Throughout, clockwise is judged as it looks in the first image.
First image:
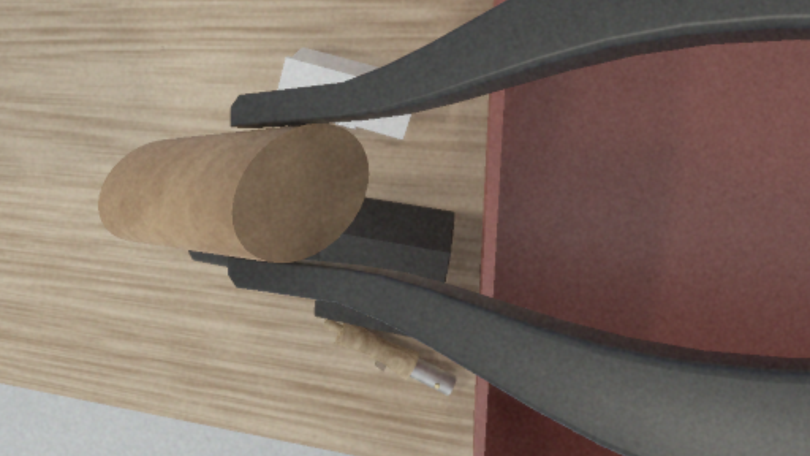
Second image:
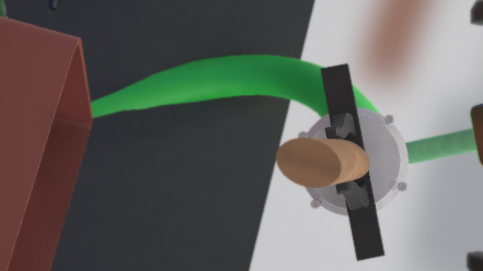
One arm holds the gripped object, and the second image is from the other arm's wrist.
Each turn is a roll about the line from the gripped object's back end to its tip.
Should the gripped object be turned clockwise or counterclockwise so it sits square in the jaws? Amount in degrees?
clockwise, 27°
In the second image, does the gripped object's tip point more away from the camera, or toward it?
toward
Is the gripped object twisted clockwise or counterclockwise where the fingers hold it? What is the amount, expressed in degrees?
counterclockwise, 27°
